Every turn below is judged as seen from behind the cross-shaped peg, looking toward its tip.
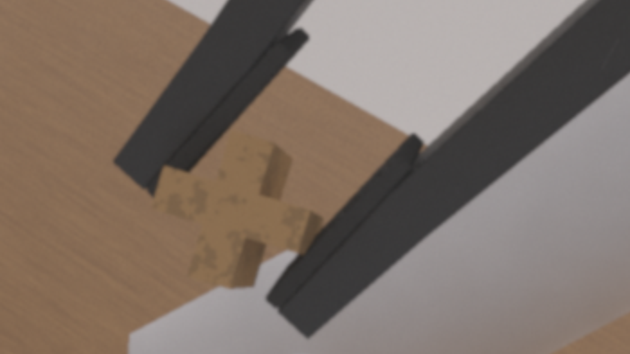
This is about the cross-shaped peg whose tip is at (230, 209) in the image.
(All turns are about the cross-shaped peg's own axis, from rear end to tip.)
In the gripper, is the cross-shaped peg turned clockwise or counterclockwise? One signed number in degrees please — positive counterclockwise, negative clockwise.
-26
